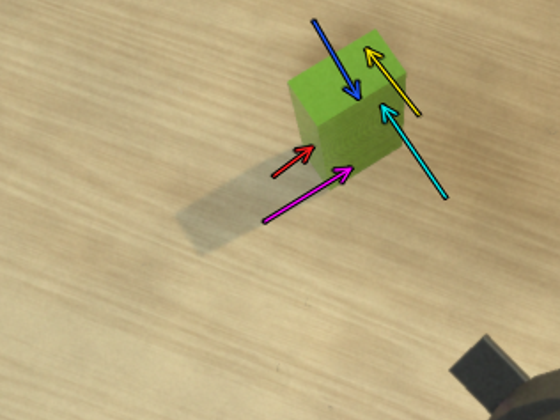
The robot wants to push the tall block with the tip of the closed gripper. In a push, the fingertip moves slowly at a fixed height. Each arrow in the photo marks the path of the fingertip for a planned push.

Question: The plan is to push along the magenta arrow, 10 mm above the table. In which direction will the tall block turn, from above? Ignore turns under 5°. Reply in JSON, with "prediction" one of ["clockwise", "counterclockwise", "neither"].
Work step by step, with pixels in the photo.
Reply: The push goes from [264, 221] to [350, 168].
In the photo, it goes mostly right.
The center of mass is at [350, 117]. Projected to the push's height, it's at [352, 143].
The push's line passes below the center of mass.
Pushing right, below the center of mass, turns it counterclockwise.
Answer: {"prediction": "counterclockwise"}
